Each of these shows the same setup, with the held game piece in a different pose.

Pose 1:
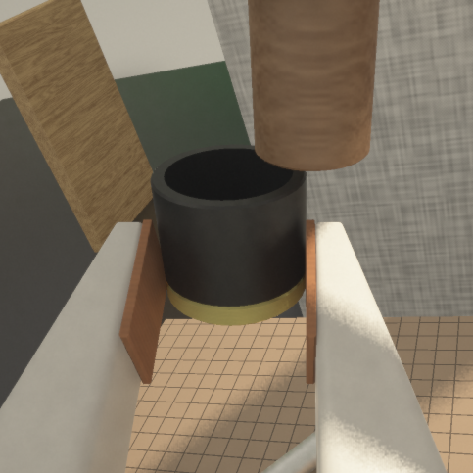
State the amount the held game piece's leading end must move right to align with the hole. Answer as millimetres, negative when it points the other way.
-14.8
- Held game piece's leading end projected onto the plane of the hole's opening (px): (312, 160)
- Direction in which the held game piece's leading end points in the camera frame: [0.00, 0.83, 0.56]
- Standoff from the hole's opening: 2.2 mm

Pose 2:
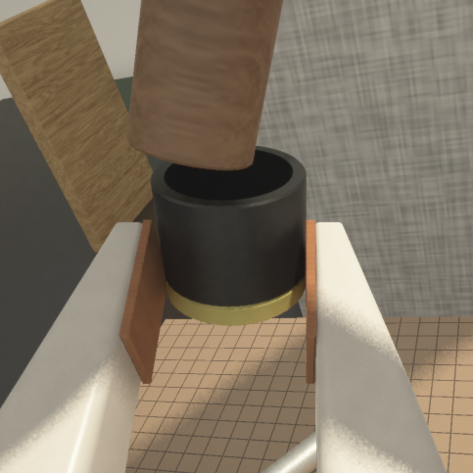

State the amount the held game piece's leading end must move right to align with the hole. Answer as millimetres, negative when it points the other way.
+6.1
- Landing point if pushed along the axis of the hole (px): (193, 180)
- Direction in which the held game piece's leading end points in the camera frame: [-0.22, 0.90, 0.37]
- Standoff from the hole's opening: 4.9 mm

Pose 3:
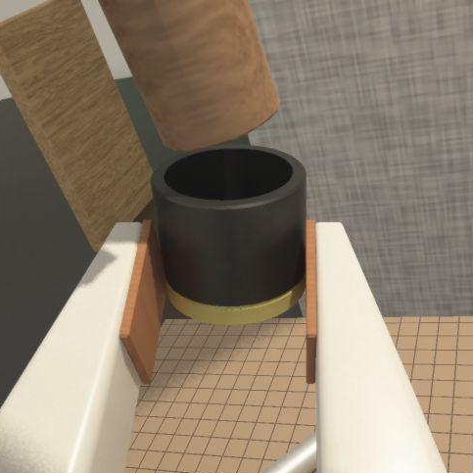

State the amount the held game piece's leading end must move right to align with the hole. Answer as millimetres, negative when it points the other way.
+0.5
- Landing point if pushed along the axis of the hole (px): (225, 171)
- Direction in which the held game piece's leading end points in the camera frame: [0.28, 0.78, 0.56]
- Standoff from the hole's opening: 8.6 mm

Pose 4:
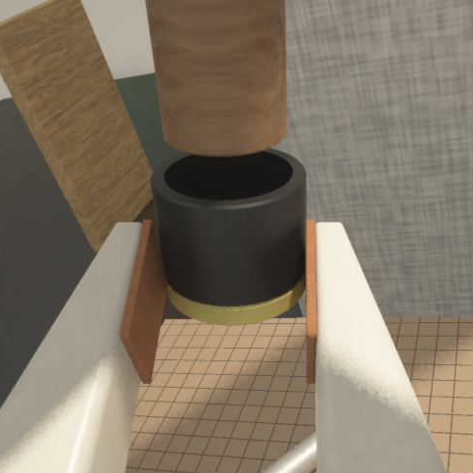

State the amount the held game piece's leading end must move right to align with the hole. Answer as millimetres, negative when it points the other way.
0.0
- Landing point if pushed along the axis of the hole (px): (229, 172)
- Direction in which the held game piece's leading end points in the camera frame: [0.00, 0.83, 0.56]
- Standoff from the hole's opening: 6.7 mm

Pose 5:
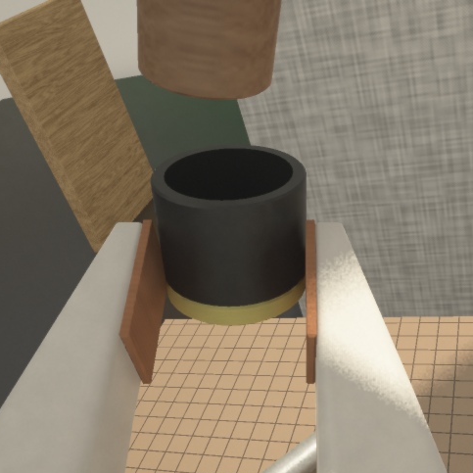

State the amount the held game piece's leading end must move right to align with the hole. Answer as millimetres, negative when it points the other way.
+2.4
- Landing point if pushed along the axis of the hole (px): (215, 175)
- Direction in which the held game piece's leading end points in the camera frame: [-0.15, 0.77, 0.62]
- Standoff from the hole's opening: 16.9 mm
